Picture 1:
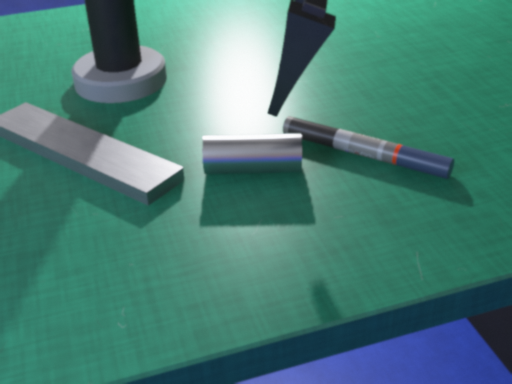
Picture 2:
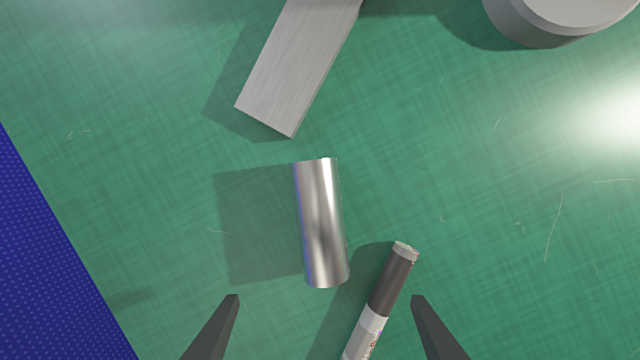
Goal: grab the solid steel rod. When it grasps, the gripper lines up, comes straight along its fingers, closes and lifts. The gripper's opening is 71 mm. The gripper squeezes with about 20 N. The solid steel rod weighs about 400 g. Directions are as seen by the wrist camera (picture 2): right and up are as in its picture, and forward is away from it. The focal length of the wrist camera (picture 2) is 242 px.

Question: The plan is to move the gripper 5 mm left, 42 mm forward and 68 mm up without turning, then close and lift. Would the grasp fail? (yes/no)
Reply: yes

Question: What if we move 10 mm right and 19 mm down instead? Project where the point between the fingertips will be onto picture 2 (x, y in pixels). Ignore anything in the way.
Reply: [348, 345]

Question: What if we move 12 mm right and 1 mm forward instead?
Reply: [352, 297]

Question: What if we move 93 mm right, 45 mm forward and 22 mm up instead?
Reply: [478, 225]
